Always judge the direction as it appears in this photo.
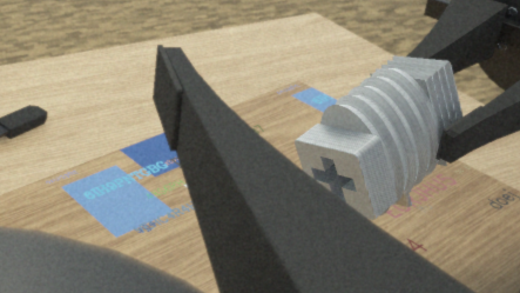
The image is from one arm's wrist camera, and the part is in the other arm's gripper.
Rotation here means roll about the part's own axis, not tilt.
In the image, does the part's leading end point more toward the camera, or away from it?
toward
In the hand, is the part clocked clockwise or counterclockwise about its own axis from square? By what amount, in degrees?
counterclockwise, 20°
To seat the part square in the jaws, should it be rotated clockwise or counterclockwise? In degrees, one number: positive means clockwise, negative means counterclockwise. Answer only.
20
